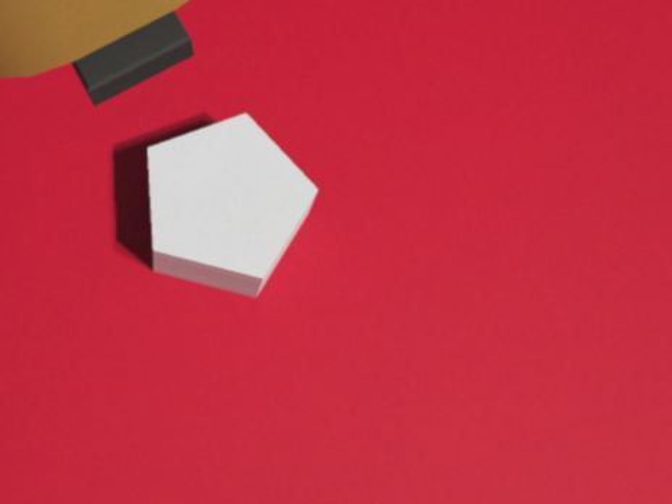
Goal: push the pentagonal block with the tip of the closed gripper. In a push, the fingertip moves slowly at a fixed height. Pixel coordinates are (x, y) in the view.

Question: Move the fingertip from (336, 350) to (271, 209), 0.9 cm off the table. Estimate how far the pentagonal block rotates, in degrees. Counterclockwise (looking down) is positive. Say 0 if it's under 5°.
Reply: 19

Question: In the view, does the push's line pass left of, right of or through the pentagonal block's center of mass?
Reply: Right of it

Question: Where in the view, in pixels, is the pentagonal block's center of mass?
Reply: (223, 206)

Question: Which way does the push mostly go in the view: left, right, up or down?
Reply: up
